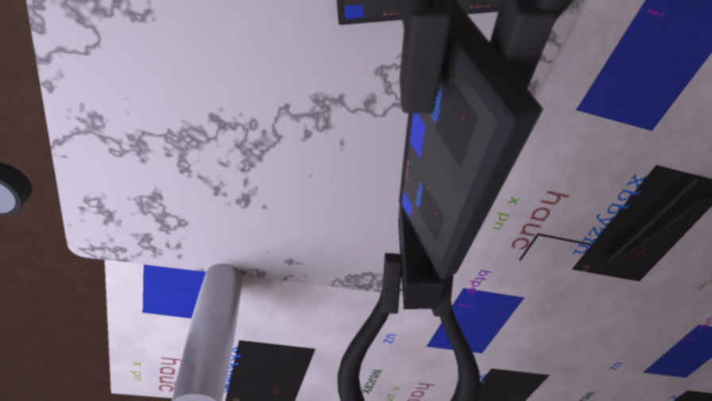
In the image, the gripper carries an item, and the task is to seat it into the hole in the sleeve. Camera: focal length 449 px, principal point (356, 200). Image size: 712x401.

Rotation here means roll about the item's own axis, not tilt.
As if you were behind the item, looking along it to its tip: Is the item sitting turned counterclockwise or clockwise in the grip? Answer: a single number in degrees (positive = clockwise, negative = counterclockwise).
-24
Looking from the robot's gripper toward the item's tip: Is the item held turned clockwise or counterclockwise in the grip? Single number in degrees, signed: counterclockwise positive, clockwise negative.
24
